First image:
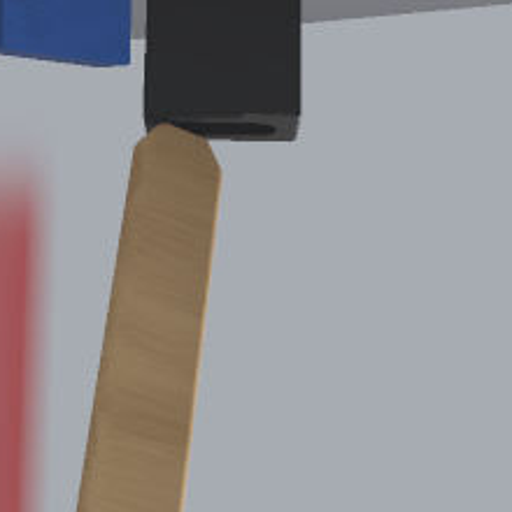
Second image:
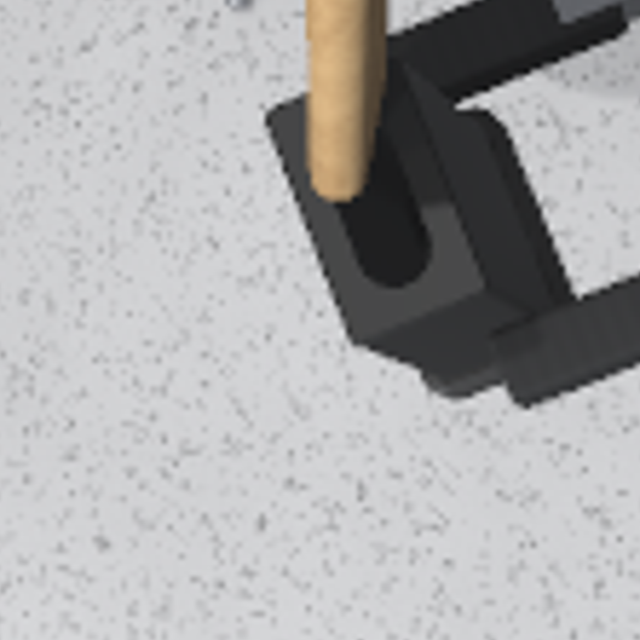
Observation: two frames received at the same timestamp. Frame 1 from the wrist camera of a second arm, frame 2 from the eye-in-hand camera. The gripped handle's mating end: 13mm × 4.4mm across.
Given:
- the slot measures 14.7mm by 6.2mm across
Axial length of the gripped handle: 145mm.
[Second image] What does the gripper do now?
Tilt the gripped handle's rear end 13° left and 10° down in the image, pivoting on its leading end. Roll it 31° counterclockwise, as seen from its rear end. Shift the gripped handle 1.9 mm right and 4.9 mm down in the image. Then push it straight in.
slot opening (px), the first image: (221, 129)
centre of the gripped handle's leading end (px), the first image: (182, 135)
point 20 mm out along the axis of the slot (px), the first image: (218, 276)
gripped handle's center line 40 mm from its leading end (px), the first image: (142, 420)
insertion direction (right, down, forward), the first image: [0.03, -0.96, 0.27]
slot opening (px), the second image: (374, 199)
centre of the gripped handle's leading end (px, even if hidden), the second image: (348, 137)
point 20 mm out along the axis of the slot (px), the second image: (317, 166)
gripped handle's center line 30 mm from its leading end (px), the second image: (349, 3)
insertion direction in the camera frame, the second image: [0.27, 0.16, 0.95]
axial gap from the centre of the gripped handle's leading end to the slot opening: 1.0 mm
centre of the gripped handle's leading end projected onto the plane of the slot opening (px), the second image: (350, 139)
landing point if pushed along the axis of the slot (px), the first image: (182, 128)
